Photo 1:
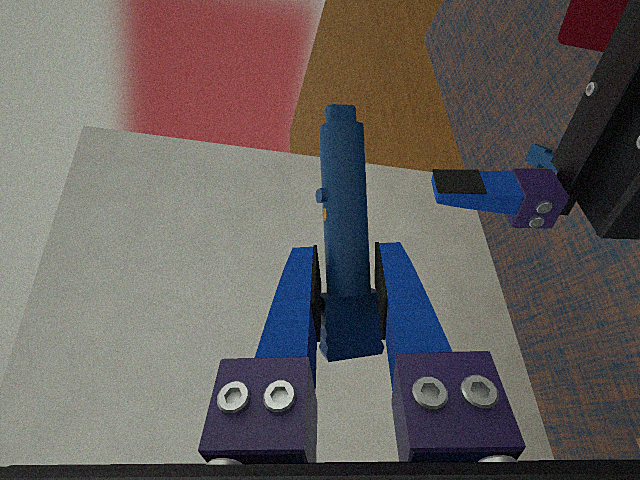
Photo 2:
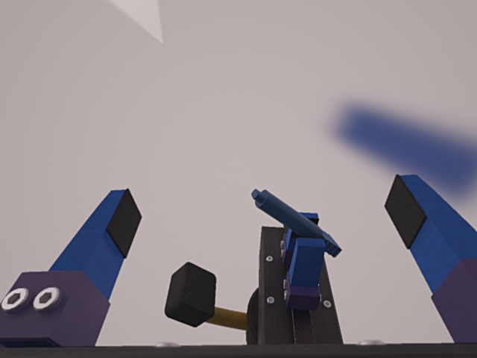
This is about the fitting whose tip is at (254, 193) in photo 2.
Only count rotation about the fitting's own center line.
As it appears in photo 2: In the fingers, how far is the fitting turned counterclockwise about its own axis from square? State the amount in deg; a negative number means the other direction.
19.3
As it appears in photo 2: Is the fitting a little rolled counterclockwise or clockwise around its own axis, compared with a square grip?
counterclockwise
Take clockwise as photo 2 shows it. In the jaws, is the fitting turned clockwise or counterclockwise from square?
counterclockwise
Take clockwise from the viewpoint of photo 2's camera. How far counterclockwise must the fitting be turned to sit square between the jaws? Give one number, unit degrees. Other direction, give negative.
-19.3
